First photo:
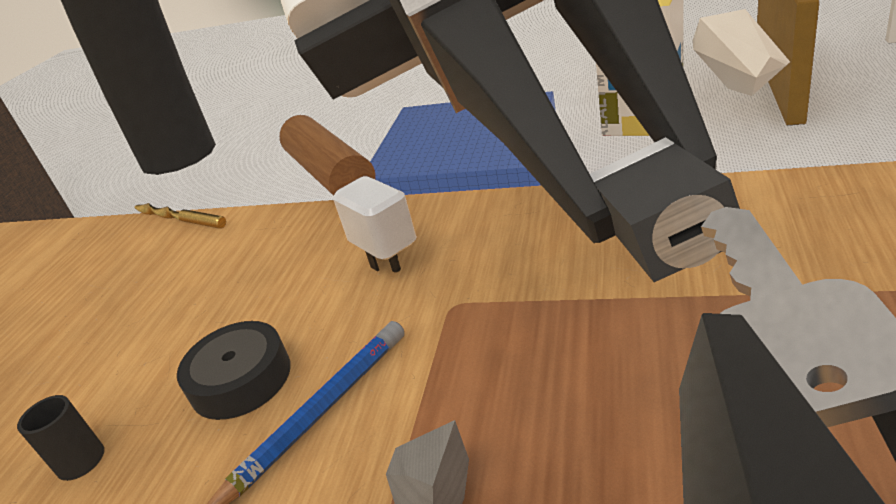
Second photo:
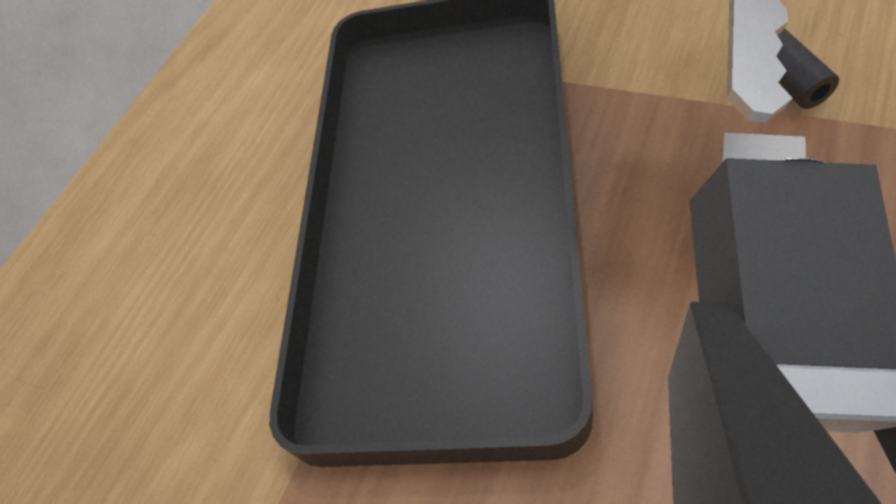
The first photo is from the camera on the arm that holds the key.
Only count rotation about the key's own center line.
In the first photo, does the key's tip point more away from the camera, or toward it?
Away
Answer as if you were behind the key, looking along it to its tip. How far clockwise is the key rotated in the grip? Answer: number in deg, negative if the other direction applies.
-27
